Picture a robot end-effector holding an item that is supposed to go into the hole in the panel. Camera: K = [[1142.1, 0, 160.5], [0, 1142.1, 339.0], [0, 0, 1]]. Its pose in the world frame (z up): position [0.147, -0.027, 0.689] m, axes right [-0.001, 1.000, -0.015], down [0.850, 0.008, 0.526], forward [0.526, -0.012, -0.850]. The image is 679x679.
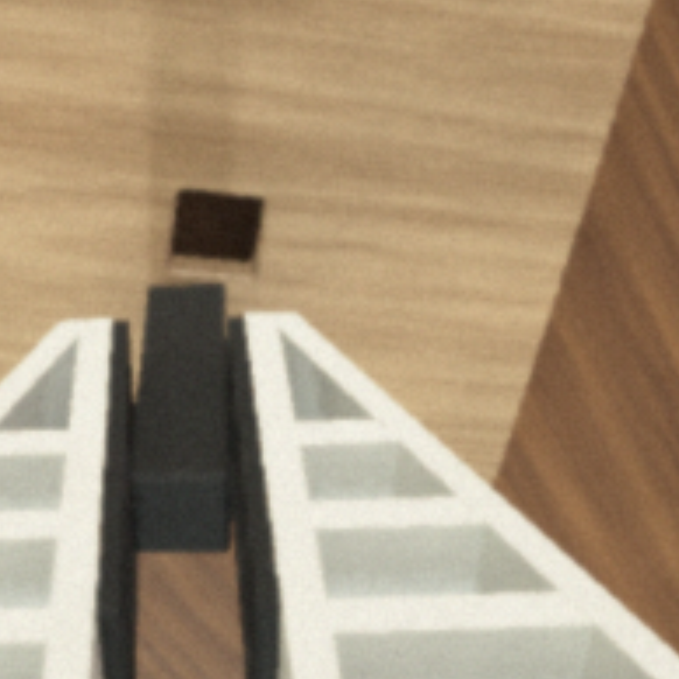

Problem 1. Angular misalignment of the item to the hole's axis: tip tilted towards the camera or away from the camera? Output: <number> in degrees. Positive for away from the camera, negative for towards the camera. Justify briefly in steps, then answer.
If it were straight, the item would be seen about 31° from end-on
It's seen about 28° from end-on
Its rear end leans 31 - 28 = 3° towards the camera, so its tip points away from the camera
Answer: 3

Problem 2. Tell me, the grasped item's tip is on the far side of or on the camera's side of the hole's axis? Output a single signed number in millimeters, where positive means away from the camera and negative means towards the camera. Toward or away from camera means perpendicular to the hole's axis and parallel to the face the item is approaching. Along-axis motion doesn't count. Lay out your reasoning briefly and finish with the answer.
Tip at x=187, y=316, hole at x=216, y=235
Gap along the axis ≈ 2.2 mm
Pushed straight in, it lands at x=187, y=305
Its miss has a component of 68.1 px away from the camera
Scale that way ≈ 9.09 px/mm
Offset = 68.1 / 9.09 = 7.5 mm
Answer: 7.5

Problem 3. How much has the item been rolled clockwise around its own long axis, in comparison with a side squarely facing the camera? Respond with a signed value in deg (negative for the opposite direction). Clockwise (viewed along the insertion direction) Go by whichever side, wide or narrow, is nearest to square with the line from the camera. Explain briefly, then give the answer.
Across its tip, its midline runs from x=153, y=316 to x=221, y=315
Square to the camera, that would run from x=153, y=315 to x=221, y=317
So it's rolled about 3° counterclockwise
Answer: -3

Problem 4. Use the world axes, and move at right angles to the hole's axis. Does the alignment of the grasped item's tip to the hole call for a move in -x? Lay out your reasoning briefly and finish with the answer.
Move right ≈ 3.1 mm, along [-0.05, 1.00, 0.00]
Move away from the camera ≈ -7.5 mm, along [1.00, 0.05, 0.00]
x: 3.1 × -0.05 + -7.5 × 1.0 = -7.7 mm
Answer: yes

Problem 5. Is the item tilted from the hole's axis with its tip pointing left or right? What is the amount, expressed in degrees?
right, 1°

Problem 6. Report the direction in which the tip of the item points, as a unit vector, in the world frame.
[0.04, 0.02, -1.00]

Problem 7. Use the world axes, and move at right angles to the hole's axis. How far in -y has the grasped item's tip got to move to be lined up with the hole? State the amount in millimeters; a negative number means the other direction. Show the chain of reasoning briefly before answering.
Move right ≈ 3.1 mm, along [-0.05, 1.00, 0.00]
Move away from the camera ≈ -7.5 mm, along [1.00, 0.05, 0.00]
y: 3.1 × 1.0 + -7.5 × 0.05 = 2.7 mm
Answer: -2.7

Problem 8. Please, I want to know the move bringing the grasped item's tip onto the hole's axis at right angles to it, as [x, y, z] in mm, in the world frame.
[-7.6, 2.7, 0.0]

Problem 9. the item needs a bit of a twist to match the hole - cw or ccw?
cw

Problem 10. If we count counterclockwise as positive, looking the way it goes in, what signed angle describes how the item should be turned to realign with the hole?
-8°
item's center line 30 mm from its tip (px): x=180, y=507
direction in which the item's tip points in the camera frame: [0.04, -0.49, 0.87]
